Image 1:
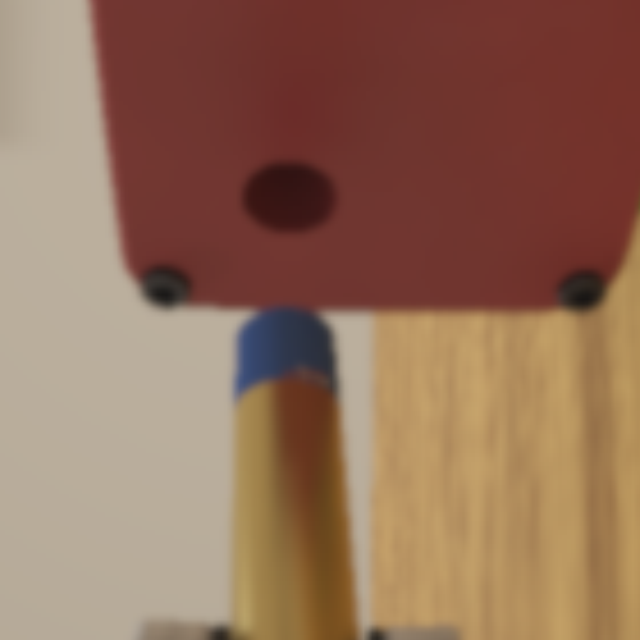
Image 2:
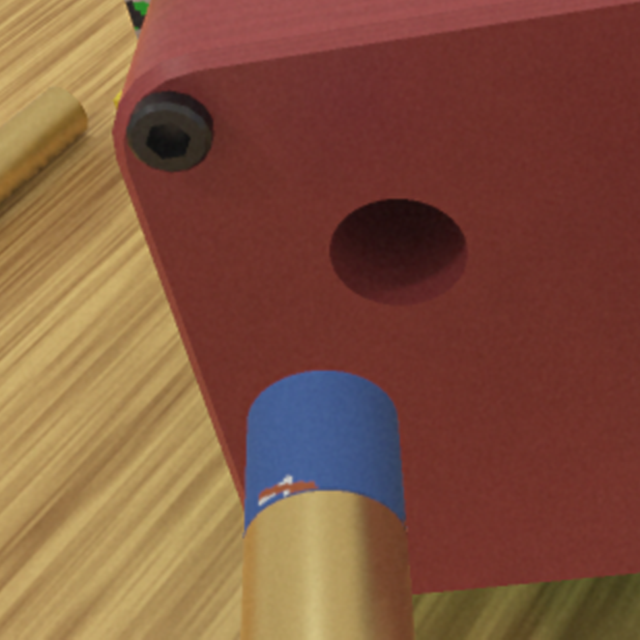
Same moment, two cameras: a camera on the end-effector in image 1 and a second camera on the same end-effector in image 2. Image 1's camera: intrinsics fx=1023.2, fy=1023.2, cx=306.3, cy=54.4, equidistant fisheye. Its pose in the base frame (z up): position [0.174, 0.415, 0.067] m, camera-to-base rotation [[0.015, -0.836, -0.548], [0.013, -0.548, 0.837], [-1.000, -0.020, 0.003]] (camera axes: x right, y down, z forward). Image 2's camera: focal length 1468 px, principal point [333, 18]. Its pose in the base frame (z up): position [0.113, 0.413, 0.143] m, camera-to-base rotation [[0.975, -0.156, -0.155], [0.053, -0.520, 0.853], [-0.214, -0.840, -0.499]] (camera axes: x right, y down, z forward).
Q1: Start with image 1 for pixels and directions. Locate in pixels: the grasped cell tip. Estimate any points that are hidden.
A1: [285, 340]
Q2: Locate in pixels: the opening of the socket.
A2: [289, 198]
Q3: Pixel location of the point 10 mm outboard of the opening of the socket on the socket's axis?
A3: [287, 261]
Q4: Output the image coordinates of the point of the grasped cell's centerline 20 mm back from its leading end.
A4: [290, 494]
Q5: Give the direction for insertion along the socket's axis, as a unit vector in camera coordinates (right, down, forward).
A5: [0.01, -0.55, 0.84]
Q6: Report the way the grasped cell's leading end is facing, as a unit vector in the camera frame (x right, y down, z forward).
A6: [-0.04, -0.49, 0.87]
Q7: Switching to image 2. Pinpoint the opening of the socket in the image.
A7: [398, 253]
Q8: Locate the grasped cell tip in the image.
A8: [322, 419]
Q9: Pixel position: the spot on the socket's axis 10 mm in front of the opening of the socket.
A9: [396, 343]
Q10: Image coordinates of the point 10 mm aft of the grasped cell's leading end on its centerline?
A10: [325, 540]
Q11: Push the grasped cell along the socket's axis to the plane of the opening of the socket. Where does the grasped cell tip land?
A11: [334, 262]
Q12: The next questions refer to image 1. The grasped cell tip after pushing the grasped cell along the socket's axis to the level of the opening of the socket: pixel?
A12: [289, 232]
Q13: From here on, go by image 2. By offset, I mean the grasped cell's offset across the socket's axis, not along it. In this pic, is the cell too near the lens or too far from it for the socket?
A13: Too far
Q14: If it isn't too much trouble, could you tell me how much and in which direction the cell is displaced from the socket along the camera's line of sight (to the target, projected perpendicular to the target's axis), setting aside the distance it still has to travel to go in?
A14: 1.3 mm away from the camera
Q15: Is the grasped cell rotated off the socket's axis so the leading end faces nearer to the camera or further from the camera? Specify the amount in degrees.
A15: 1.8° nearer
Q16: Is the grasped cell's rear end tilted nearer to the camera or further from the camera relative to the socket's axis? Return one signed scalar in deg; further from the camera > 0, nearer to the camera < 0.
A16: 1.8
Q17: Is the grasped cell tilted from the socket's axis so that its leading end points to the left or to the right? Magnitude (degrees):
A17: 4.5° left
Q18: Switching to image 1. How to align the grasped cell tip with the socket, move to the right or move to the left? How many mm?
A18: 0.2 mm left
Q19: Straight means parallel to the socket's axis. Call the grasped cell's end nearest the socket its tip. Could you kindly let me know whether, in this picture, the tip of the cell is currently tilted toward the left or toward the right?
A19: The tip is tilted toward the left.
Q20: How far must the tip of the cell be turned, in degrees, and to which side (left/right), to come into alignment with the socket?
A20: 2.7 degrees, right
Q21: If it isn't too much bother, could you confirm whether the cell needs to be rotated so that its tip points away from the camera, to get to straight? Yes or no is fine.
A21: No
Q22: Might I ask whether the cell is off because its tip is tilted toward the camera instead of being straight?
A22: No
